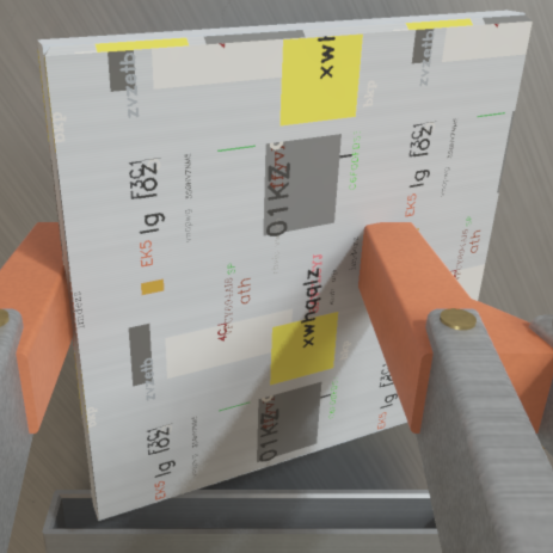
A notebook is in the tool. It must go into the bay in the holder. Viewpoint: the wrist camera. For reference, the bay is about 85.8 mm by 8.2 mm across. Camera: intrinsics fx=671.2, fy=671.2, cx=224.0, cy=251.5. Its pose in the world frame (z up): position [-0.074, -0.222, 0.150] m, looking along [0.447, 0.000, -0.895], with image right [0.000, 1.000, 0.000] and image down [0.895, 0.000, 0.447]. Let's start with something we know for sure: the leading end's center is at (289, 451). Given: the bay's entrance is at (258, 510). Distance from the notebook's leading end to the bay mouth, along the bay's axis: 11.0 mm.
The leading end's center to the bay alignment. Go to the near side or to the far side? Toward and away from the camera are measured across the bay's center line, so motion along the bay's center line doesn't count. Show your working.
Leading end at (289, 451), bay at (258, 510)
Gap along the axis ≈ 11.0 mm
Pushed straight in, it lands at (287, 489)
Its miss has a component of 23.6 px to the far side
Scale that way ≈ 3.57 px/mm
Offset = 23.6 / 3.57 = 6.6 mm
Answer: Near side

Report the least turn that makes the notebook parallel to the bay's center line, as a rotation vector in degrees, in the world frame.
[0, 0, 0]

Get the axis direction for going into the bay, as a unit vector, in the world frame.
[1.00, 0.00, 0.00]

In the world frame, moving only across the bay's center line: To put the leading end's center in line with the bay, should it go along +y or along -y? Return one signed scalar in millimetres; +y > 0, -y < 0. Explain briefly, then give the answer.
Move right ≈ -6.0 mm, along [0.00, 1.00, 0.10]
Move to the far side ≈ -6.6 mm, along [0.00, 0.10, -1.00]
y: -6.0 × 1.0 + -6.6 × 0.1 = -6.7 mm
Answer: -6.7

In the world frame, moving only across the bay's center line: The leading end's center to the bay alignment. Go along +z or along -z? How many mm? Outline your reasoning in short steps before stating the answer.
Move right ≈ -6.0 mm, along [0.00, 1.00, 0.10]
Move to the far side ≈ -6.6 mm, along [0.00, 0.10, -1.00]
z: -6.0 × 0.1 + -6.6 × -1.0 = 6.0 mm
Answer: 6.0 mm +z

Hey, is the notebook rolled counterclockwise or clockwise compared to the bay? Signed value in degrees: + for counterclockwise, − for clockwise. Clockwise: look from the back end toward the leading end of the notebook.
23

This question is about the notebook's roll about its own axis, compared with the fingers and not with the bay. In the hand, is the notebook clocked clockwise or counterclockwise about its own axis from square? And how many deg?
23° counterclockwise

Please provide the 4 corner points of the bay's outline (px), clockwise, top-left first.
(61, 496), (454, 496), (466, 526), (52, 526)

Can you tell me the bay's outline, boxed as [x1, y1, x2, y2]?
[52, 496, 466, 526]

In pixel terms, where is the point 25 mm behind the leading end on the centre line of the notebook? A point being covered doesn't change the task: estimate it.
(295, 354)

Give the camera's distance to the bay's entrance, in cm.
15.3 cm

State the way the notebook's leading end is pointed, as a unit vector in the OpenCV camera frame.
[0.00, 0.89, 0.45]
